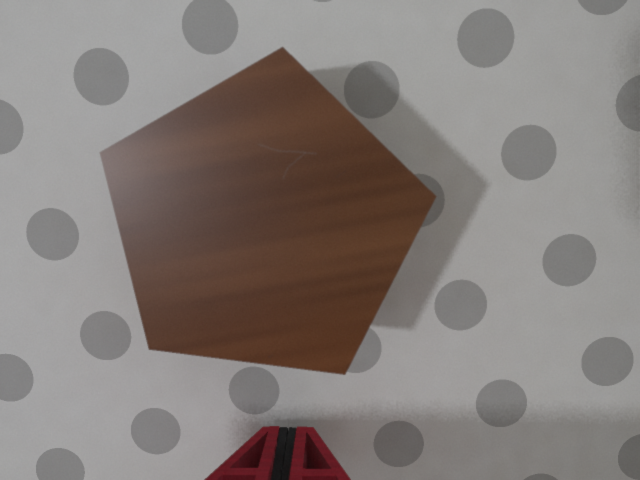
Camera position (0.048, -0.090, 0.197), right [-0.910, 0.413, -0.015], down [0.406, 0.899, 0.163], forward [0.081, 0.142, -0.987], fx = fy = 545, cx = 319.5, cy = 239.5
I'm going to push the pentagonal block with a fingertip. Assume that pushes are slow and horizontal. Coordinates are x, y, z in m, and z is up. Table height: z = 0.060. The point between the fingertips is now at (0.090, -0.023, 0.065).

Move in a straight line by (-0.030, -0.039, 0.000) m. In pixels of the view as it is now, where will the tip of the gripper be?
(332, 274)

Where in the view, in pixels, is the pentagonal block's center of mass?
(271, 217)

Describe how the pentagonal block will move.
It slides, and turns counterclockwise by about 15° (seen from above).
